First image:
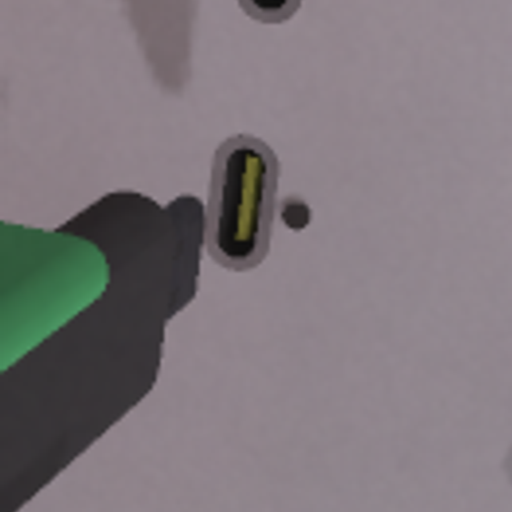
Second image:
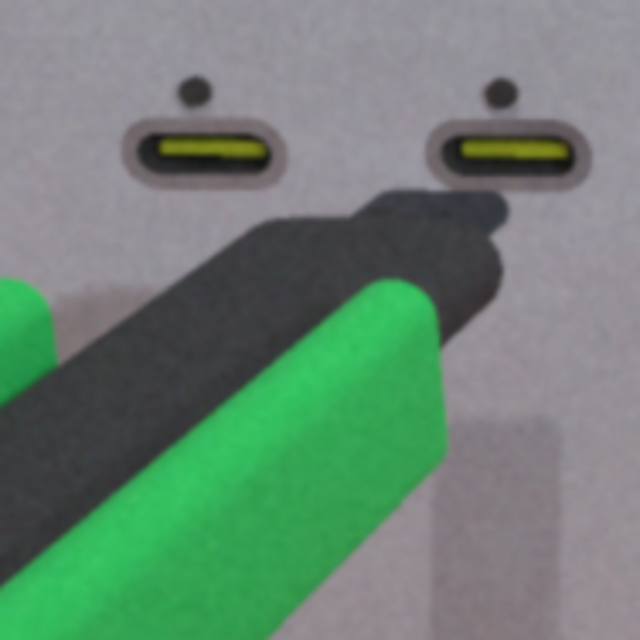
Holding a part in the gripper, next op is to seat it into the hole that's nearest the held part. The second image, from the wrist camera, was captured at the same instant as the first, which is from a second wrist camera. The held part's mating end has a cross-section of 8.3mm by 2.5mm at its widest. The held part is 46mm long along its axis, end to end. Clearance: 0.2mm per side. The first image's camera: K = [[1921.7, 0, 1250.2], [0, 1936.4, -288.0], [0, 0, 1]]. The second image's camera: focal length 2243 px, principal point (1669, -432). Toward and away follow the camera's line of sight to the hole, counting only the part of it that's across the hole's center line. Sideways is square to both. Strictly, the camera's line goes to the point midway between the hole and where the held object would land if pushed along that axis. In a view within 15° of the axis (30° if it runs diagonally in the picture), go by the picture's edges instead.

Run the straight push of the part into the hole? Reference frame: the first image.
Yes. It's lined up and straight, so guide it straight in.

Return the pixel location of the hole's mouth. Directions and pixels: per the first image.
(241, 203)

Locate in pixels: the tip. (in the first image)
(185, 248)

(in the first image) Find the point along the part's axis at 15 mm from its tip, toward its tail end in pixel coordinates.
(51, 354)

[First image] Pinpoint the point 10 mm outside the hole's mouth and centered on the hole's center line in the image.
(164, 263)

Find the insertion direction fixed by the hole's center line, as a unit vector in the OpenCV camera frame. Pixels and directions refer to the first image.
[0.01, -0.16, 0.99]

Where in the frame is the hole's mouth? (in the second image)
(508, 155)

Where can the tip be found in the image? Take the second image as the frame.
(443, 207)

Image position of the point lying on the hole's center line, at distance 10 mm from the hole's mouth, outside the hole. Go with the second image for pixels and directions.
(420, 227)

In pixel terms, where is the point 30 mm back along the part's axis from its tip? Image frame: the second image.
(92, 491)

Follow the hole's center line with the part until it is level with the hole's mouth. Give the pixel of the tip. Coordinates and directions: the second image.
(508, 154)

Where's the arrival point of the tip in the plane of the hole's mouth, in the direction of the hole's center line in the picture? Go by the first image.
(242, 203)
